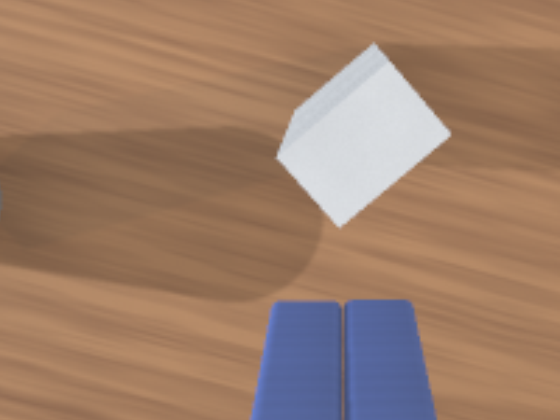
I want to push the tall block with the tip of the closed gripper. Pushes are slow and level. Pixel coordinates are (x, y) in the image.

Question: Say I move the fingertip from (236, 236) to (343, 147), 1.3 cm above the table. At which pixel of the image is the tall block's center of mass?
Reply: (359, 120)

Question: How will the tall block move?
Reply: It slides, and turns counterclockwise by about 25° (seen from above).
